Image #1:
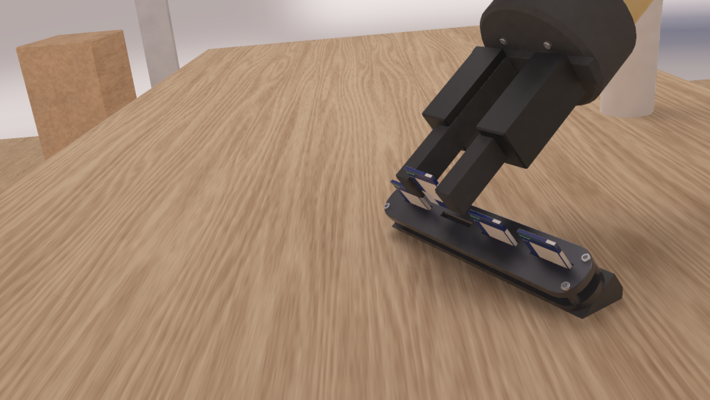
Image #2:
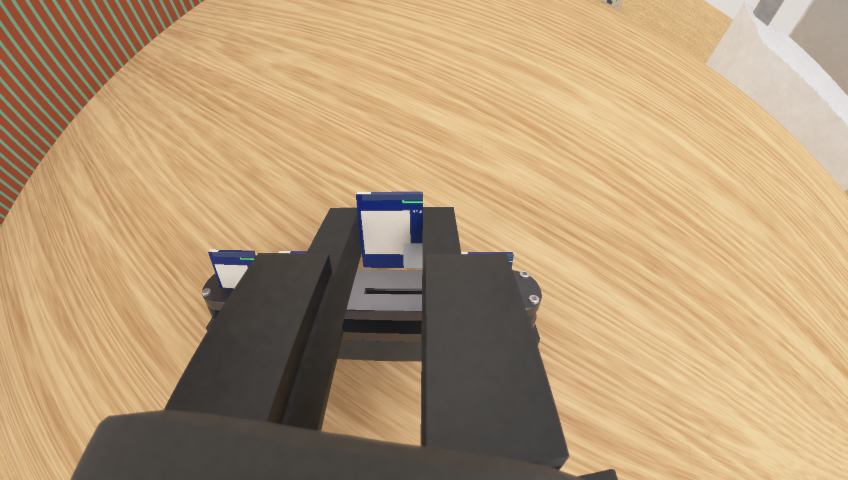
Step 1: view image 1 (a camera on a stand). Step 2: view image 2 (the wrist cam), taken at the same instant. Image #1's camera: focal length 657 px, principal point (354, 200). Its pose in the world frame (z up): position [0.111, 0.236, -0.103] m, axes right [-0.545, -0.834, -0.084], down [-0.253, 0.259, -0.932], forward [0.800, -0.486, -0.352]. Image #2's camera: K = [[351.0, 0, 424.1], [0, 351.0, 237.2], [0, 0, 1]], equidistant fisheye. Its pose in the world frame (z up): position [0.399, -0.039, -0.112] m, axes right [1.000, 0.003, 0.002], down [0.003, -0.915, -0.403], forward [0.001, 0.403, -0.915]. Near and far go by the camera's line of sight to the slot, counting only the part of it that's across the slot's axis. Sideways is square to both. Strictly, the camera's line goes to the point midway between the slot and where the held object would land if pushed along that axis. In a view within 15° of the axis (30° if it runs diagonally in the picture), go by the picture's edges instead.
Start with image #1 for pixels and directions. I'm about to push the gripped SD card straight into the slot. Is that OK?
Yes. It's lined up and straight, so guide it straight in.
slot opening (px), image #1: (455, 219)
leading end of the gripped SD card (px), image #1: (445, 206)
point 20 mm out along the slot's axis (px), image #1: (439, 198)
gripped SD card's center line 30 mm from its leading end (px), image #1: (419, 174)
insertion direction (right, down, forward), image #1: [0.56, 0.61, 0.57]
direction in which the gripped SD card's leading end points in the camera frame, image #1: [0.56, 0.60, 0.57]
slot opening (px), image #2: (394, 291)
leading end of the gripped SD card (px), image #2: (393, 266)
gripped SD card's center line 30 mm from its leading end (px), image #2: (389, 197)
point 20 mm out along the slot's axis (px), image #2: (392, 251)
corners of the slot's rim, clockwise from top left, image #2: (366, 289), (423, 289), (423, 293), (365, 292)
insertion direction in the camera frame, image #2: [0.00, 0.86, 0.51]
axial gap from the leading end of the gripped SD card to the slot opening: 13 mm
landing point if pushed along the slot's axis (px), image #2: (394, 291)
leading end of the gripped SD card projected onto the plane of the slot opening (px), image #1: (455, 219)
